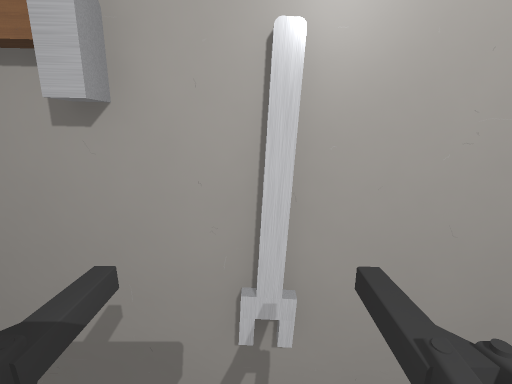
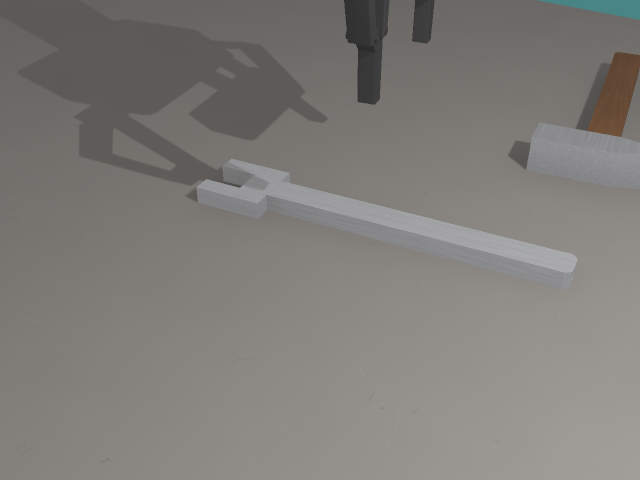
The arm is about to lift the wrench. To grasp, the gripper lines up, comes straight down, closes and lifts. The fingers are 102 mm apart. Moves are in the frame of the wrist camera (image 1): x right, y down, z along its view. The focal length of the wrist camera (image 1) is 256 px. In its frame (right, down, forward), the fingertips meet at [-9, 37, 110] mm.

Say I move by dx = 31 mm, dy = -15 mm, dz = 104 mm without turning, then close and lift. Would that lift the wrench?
Yes.

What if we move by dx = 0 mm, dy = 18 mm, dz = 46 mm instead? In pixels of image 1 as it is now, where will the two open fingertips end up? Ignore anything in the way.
[158, 281] and [326, 281]

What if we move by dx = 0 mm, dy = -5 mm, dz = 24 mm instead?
[142, 252] and [337, 252]

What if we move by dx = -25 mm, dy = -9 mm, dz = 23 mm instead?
[93, 245] and [290, 245]

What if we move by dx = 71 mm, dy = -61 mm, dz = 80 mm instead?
[271, 159] and [409, 159]

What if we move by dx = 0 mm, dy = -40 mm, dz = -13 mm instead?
[99, 183] and [368, 183]

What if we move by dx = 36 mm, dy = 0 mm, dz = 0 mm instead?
[201, 277] and [440, 278]

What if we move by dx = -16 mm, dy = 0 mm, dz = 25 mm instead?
[112, 261] and [306, 262]
